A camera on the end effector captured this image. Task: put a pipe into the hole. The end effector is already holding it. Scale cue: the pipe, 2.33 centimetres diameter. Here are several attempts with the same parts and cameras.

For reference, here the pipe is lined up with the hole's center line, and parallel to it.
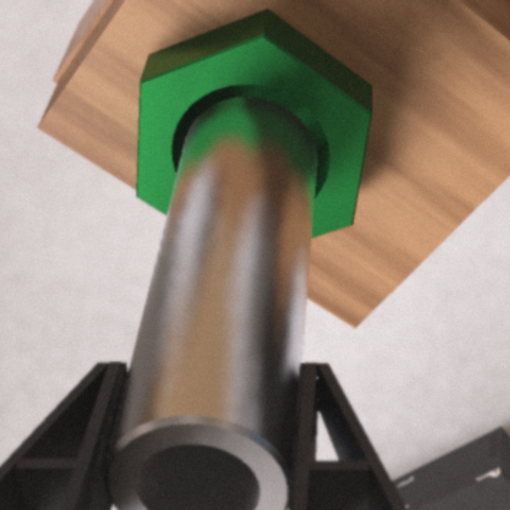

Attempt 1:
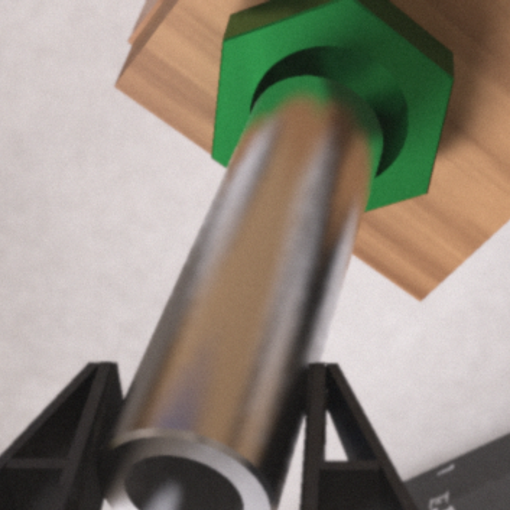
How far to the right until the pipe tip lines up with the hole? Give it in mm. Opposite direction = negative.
+2
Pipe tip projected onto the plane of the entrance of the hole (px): (317, 123)
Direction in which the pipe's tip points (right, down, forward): [0.18, -0.69, 0.70]

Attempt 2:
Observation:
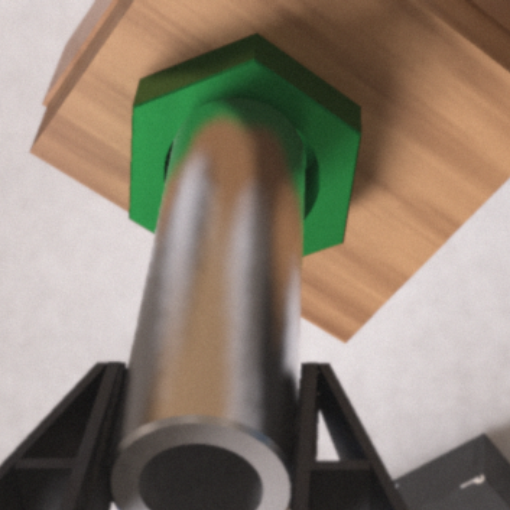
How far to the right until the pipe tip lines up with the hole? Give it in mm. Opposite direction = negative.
+1
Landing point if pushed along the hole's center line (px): (239, 156)
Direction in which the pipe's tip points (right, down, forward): [-0.01, -0.63, 0.77]

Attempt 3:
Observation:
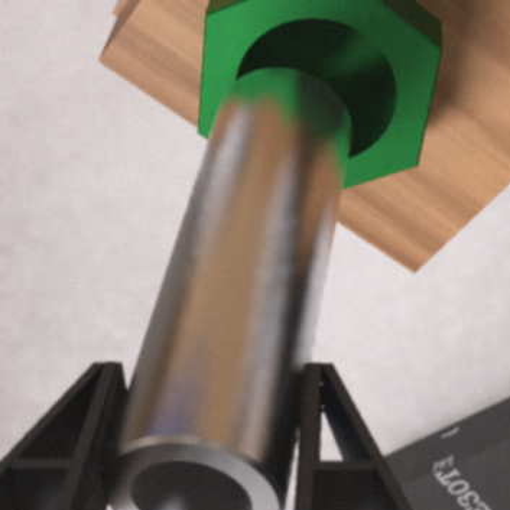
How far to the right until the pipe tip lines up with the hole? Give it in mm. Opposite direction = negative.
+4
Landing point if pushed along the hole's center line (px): (286, 115)
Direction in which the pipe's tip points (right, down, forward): [0.10, -0.71, 0.70]

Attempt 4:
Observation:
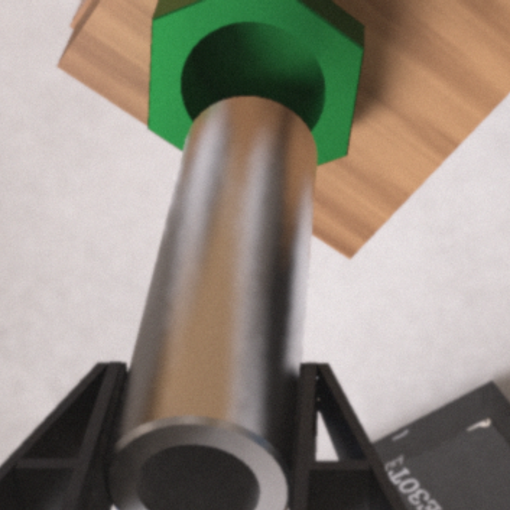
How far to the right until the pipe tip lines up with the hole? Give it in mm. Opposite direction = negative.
-2
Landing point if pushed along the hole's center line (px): (261, 92)
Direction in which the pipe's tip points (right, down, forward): [0.02, -0.64, 0.77]

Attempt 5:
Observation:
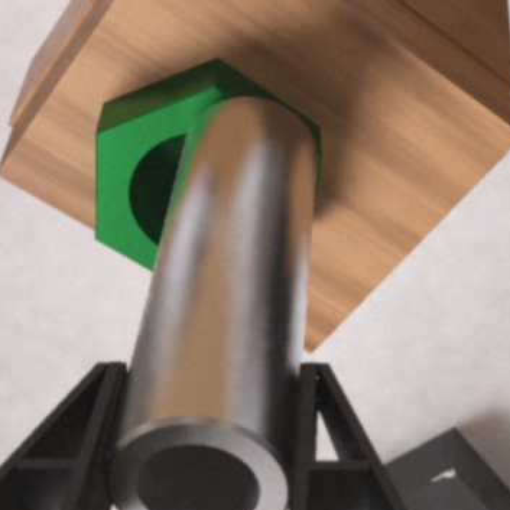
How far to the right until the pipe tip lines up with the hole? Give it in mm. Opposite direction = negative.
-7
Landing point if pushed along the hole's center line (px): (251, 151)
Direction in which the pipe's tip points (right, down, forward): [0.01, -0.64, 0.77]

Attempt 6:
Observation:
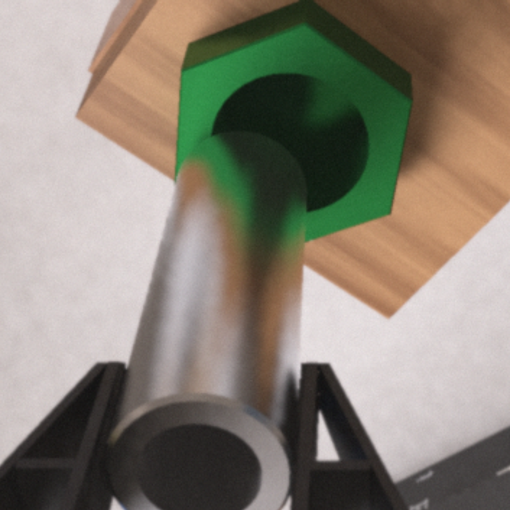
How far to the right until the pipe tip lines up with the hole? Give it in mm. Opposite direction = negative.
+7
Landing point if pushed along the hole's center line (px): (242, 187)
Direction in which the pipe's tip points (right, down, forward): [-0.01, -0.54, 0.84]

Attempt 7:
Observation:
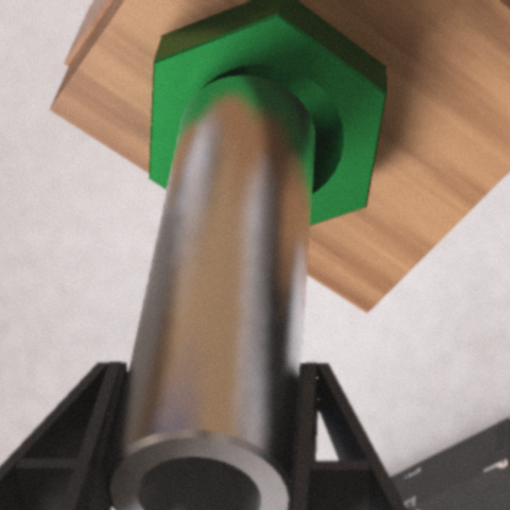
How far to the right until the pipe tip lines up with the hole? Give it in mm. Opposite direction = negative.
+3
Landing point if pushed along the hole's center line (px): (248, 131)
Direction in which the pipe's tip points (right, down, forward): [0.01, -0.69, 0.72]
